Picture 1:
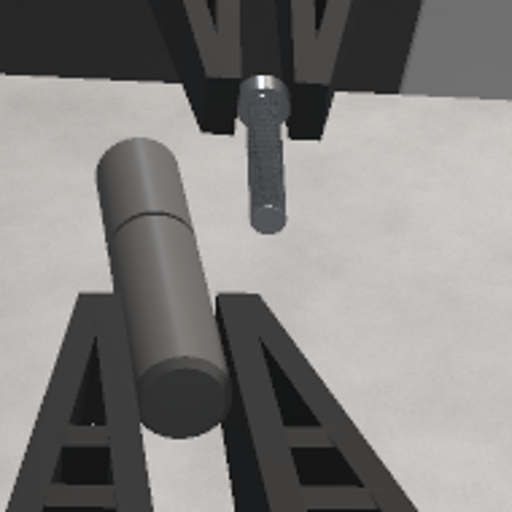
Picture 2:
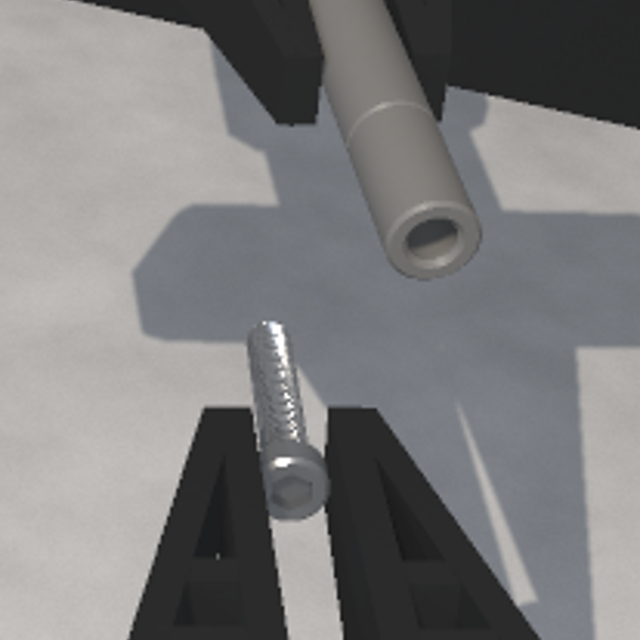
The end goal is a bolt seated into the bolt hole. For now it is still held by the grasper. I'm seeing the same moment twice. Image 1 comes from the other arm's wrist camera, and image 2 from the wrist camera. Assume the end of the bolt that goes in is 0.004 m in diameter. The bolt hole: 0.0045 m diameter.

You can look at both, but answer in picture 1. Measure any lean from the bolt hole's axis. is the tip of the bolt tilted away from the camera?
yes
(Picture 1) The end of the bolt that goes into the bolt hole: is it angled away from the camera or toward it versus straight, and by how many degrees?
Away from the camera, 6.5°
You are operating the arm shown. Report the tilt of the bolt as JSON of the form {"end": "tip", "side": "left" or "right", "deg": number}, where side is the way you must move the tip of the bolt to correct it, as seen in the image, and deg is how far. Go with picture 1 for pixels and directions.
{"end": "tip", "side": "right", "deg": 8.7}
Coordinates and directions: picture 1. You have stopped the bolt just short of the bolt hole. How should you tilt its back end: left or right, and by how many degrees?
Left, 8.7°
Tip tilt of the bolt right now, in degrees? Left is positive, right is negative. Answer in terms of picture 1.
+8.7°
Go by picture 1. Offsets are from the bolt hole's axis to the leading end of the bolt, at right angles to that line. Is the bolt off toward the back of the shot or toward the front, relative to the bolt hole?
Toward the back
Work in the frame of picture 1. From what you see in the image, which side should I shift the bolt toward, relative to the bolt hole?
The left
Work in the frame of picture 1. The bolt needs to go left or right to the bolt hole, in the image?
Left
